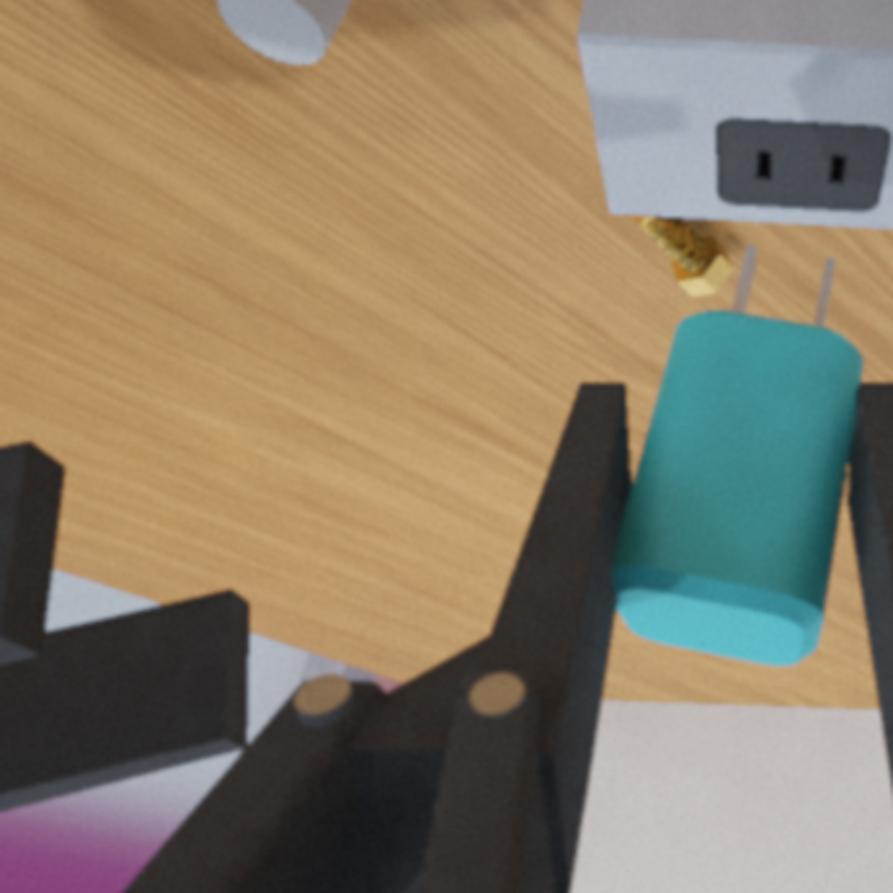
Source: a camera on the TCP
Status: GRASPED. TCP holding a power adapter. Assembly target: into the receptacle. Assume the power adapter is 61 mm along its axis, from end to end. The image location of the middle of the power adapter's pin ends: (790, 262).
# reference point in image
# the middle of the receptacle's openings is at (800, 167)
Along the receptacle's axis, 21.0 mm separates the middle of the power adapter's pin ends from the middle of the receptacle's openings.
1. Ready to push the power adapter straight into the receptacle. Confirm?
Not yet. Tilt the power adapter's back end 7 deg right and 3 deg away from the camera, pivoting on its tip. Shift the power adapter 0.8 mm right and 2.1 mm away from the camera. Then slide it straight in.
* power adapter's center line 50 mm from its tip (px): (728, 553)
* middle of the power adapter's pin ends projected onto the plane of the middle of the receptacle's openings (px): (796, 159)
